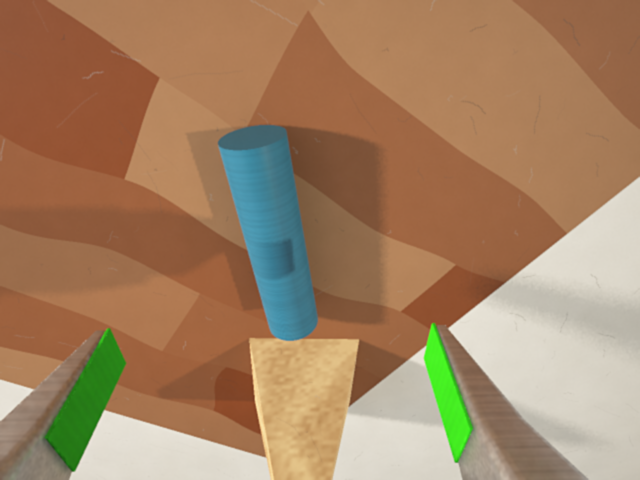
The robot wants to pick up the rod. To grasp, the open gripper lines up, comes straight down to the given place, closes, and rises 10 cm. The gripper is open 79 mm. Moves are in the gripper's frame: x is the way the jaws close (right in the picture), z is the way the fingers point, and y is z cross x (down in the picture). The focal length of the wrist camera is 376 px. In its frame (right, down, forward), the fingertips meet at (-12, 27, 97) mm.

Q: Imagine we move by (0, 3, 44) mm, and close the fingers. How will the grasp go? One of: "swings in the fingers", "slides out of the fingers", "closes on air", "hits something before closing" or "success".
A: slides out of the fingers

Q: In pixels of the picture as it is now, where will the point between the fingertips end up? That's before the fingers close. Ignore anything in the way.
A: (283, 249)

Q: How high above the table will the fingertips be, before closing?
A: 20 mm

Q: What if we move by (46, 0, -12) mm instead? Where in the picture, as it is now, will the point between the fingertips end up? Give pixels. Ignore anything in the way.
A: (467, 380)

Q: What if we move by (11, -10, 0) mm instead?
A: (317, 316)
